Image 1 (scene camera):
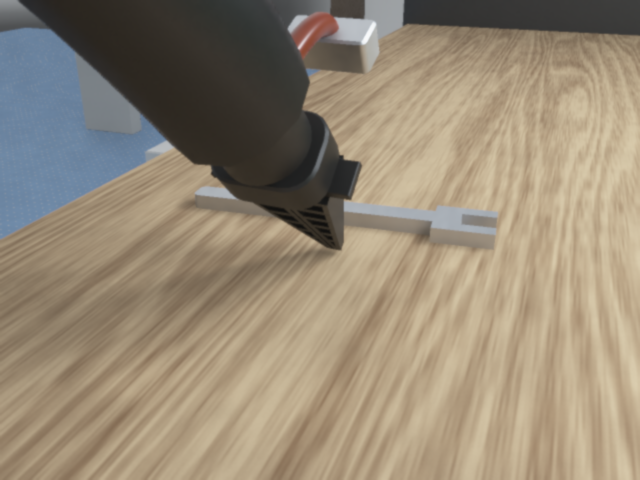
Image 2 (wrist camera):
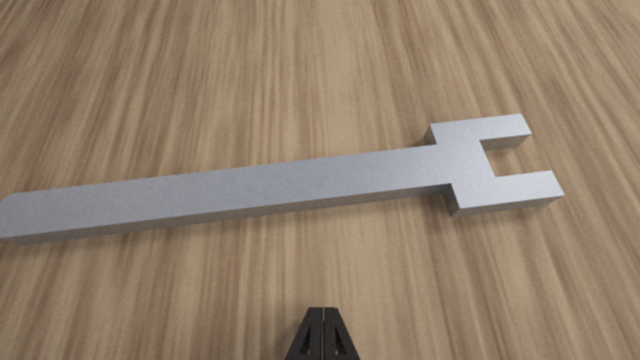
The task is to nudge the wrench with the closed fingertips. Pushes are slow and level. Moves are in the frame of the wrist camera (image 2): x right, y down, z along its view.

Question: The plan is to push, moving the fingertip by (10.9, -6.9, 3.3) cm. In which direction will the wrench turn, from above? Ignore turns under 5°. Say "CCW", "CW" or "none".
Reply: CCW

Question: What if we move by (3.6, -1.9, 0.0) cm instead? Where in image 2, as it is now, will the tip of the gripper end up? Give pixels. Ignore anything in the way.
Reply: (415, 264)

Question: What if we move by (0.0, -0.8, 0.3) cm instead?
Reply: (322, 292)

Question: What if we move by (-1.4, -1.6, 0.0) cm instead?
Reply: (286, 273)

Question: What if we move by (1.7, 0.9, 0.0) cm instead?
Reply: (366, 338)
